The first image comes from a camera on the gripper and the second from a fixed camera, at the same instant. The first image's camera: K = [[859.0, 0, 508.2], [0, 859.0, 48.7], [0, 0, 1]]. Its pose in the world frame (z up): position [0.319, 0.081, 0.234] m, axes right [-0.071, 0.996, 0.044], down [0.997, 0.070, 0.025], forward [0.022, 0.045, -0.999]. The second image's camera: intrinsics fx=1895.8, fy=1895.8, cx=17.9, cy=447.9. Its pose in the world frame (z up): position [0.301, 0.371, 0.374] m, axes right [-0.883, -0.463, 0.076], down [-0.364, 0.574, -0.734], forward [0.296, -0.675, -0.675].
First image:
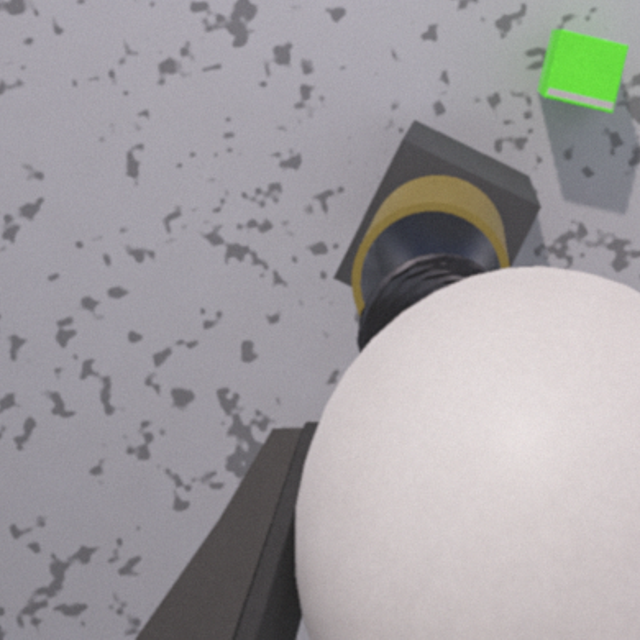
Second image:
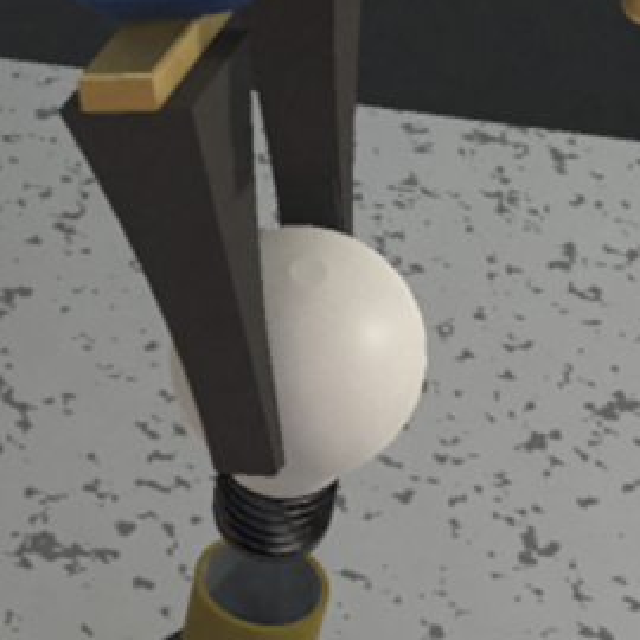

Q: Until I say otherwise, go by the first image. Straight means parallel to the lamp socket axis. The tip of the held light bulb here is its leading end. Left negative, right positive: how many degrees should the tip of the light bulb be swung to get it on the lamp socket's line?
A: 13°
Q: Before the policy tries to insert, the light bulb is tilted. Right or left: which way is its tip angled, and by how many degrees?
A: Left, 13 degrees
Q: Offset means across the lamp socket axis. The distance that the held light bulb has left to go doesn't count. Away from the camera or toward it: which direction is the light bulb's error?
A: Away from the camera.
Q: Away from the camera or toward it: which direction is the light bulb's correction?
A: Toward the camera.
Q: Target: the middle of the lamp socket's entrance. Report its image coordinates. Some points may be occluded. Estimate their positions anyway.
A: (431, 281)
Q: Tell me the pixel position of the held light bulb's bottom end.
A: (434, 326)
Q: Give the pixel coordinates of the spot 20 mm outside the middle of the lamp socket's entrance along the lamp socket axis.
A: (426, 316)
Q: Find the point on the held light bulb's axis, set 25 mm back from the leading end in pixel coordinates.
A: (469, 388)
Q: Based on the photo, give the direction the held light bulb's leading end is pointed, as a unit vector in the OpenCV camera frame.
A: [-0.27, -0.03, 0.96]
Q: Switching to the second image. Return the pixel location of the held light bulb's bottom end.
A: (271, 515)
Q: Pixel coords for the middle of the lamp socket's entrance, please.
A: (262, 581)
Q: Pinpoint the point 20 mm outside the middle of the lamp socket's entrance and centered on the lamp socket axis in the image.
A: (277, 517)
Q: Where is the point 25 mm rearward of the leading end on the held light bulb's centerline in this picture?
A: (281, 448)
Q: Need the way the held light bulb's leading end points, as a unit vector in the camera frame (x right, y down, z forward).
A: [0.02, 0.58, 0.82]
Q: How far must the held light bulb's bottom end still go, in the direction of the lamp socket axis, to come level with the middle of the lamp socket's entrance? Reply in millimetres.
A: 22 mm
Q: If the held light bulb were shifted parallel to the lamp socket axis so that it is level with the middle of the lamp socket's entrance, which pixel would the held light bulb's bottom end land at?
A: (255, 583)
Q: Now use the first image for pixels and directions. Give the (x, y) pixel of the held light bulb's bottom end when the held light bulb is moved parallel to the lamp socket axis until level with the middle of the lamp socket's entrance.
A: (439, 287)
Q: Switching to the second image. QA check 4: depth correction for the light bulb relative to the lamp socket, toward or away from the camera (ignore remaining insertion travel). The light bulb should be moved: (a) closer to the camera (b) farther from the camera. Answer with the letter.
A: b
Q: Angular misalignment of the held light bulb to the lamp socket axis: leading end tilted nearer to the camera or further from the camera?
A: further
